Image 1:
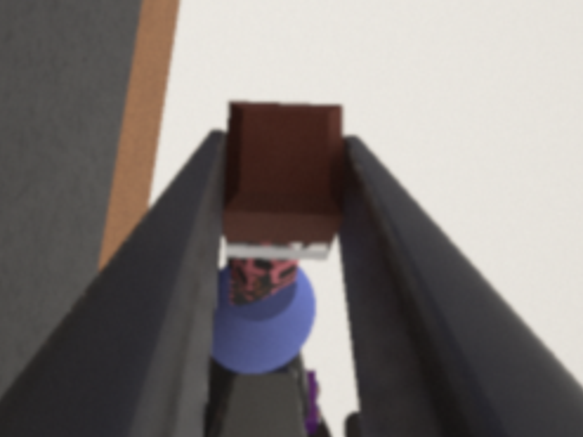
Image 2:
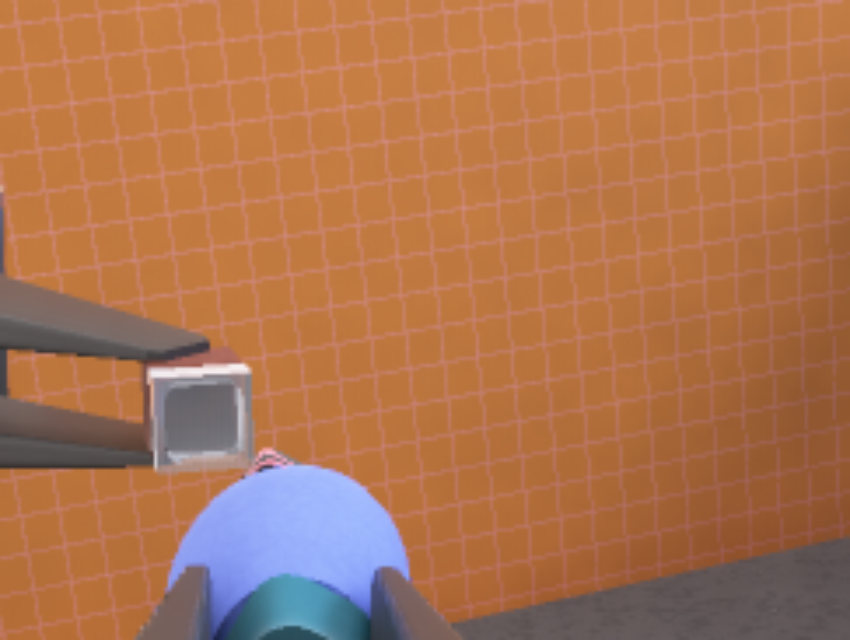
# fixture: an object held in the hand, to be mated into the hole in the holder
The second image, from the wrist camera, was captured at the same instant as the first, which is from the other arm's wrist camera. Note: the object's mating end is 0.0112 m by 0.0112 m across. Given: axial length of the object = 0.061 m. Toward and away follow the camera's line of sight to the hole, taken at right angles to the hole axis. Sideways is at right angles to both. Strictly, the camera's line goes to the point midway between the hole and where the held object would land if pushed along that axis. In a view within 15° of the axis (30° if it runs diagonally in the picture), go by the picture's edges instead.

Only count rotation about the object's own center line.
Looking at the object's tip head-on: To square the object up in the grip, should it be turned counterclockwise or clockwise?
clockwise
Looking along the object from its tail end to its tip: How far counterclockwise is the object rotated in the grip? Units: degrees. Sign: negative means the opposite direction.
-29
